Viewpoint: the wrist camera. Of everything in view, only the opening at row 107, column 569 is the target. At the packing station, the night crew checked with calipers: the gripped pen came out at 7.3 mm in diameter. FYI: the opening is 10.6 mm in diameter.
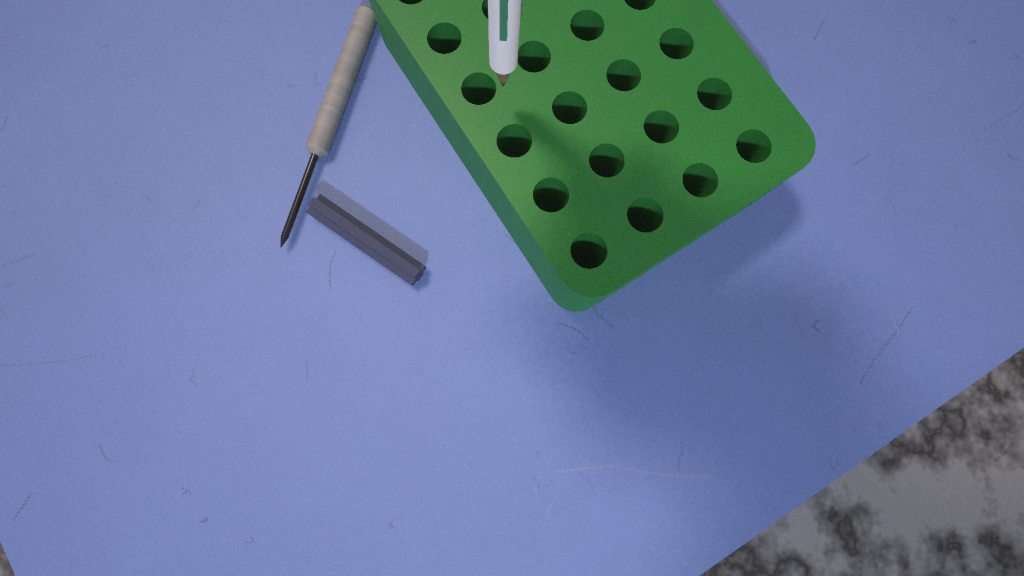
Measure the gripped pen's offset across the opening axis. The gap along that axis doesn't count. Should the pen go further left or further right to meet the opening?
right
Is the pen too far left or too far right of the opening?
left
